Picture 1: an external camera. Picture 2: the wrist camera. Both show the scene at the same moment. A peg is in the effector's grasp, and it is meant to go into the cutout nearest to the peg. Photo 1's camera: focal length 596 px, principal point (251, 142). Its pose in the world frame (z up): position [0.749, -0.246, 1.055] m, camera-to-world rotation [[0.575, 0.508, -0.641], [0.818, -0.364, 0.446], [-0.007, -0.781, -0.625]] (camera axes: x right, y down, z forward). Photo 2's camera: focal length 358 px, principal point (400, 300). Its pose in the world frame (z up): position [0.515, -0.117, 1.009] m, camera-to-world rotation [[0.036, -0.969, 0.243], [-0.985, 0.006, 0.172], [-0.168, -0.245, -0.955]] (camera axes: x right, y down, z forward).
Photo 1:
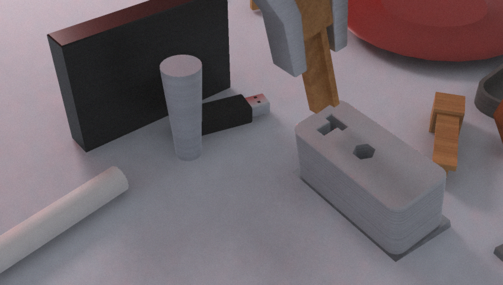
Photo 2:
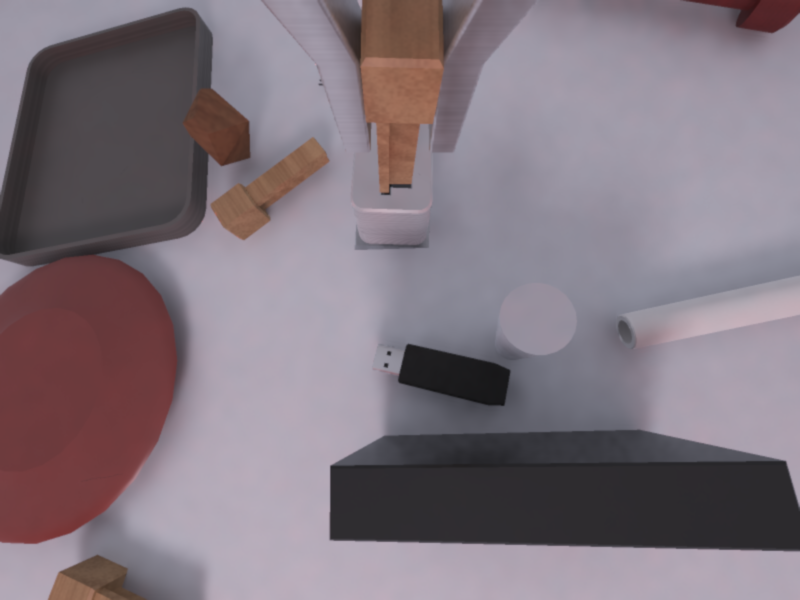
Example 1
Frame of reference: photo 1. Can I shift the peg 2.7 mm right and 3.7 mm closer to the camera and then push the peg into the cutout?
No. Swing the peg's back end 5 degrees right and 3 degrees closer to the camera, pivoting on its leading end. Twist it 2 degrees clockwise, as seen from its back end. Then make that move, and push it straight in.
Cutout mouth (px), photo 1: (330, 126)
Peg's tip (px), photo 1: (322, 106)
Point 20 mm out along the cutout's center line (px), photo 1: (327, 92)
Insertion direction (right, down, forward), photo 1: [0.14, 0.71, 0.69]
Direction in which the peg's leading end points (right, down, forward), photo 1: [0.23, 0.74, 0.63]
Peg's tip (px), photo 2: (395, 178)
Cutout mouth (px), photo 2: (396, 181)
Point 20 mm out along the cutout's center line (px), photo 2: (396, 146)
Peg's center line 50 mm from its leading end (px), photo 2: (400, 65)
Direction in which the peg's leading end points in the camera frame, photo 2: [-0.03, 0.14, 0.99]
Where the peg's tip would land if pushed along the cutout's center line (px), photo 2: (395, 192)
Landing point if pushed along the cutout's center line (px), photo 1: (323, 121)
